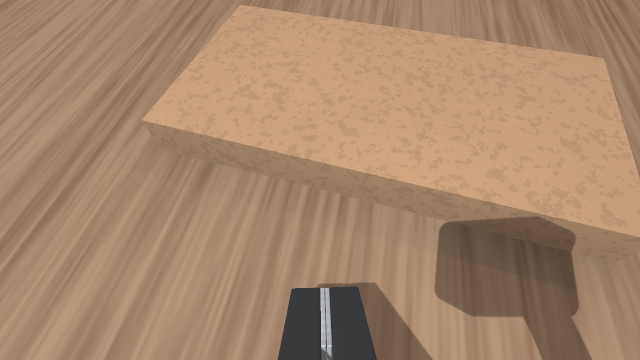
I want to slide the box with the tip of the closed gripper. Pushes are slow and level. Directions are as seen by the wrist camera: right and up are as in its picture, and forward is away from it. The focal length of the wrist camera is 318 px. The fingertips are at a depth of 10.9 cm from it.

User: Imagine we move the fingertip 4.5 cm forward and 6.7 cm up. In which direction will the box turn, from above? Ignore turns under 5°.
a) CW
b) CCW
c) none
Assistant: a

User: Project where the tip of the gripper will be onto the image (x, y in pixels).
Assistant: (324, 127)
